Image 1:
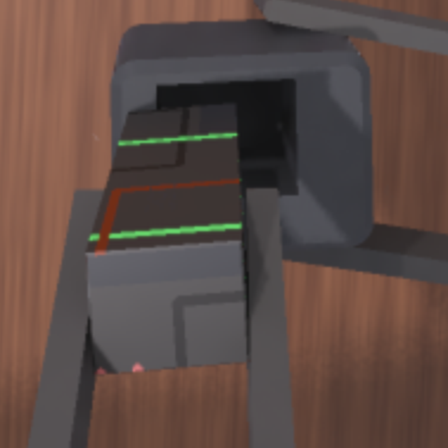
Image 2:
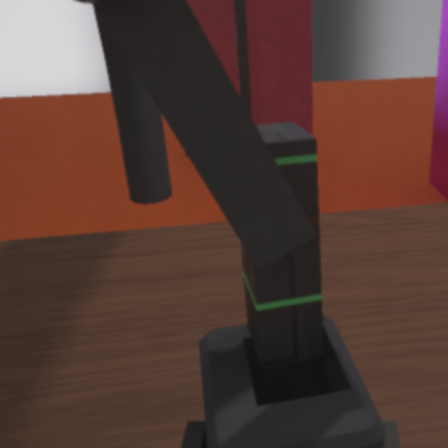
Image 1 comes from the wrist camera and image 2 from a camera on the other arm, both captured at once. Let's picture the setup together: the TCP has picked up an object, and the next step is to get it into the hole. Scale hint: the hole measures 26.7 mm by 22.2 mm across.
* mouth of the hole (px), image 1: [227, 140]
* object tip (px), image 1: [184, 148]
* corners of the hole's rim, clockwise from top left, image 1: [155, 85], [295, 78], [298, 195], [158, 202]
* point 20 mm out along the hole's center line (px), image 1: [234, 182]
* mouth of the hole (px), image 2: [293, 362]
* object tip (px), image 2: [283, 341]
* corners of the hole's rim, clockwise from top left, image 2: [242, 338], [323, 325], [351, 389], [256, 406]
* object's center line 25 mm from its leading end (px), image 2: [278, 254]
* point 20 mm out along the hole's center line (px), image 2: [290, 292]
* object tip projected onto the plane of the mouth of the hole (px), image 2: [284, 343]
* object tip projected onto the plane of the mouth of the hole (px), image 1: [184, 147]
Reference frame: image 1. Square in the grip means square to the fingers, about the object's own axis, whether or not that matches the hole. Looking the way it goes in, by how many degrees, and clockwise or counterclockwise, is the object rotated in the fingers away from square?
It's rotated 4° counterclockwise away from square.
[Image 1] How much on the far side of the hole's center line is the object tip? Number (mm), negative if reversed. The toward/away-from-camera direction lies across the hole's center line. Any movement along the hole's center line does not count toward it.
0.3
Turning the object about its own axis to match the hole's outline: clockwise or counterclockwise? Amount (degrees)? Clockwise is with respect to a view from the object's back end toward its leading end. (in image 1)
clockwise, 3 degrees
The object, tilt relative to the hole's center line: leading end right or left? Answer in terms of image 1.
right
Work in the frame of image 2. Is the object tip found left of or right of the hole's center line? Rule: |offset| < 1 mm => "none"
left
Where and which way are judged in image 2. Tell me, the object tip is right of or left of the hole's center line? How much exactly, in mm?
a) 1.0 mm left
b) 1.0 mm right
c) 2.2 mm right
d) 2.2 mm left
d
